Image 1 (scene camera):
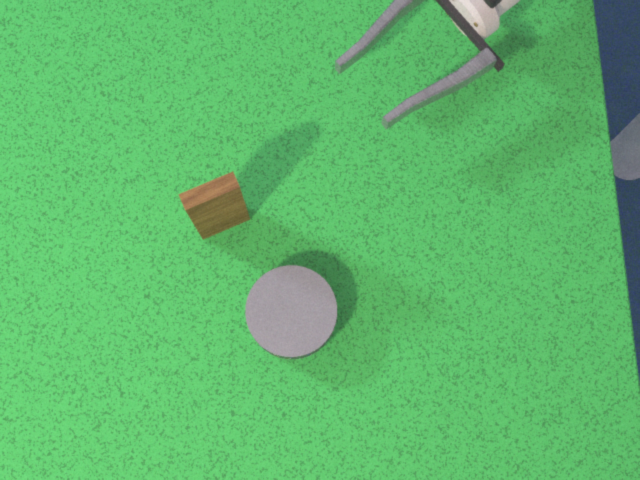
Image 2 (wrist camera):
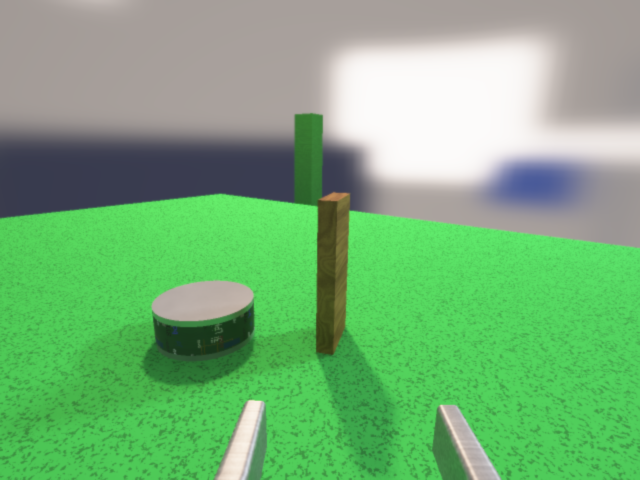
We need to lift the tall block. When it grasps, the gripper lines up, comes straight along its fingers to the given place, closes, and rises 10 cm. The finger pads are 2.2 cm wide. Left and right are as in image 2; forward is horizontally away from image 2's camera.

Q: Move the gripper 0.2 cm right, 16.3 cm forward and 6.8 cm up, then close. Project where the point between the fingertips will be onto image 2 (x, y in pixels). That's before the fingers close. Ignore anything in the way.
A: [337, 192]

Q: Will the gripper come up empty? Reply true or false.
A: false
